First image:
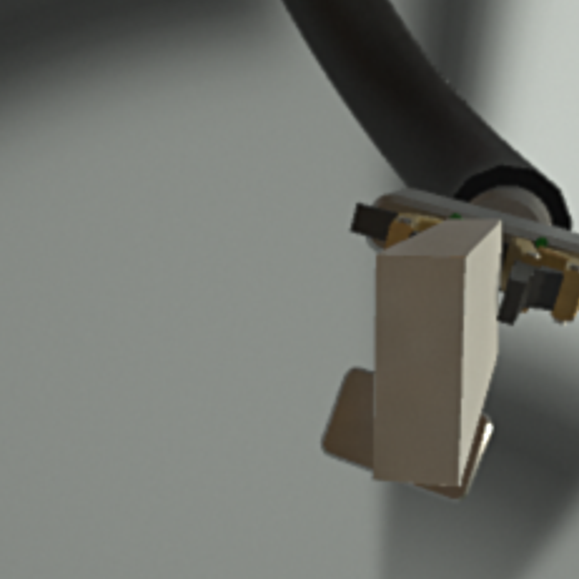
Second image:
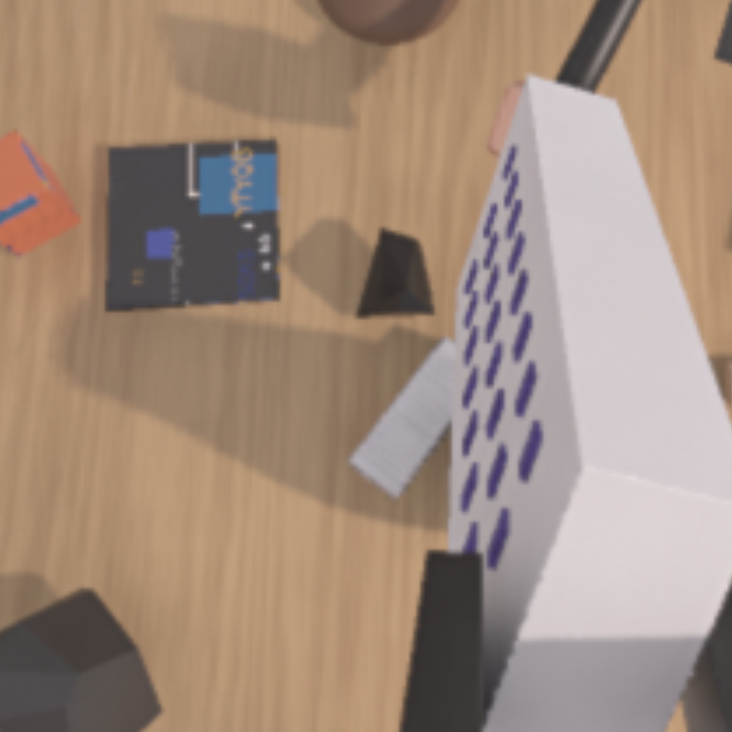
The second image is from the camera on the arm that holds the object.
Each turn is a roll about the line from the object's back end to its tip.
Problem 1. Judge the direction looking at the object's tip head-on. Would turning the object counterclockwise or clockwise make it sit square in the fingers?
clockwise
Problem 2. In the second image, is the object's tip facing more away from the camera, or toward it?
away
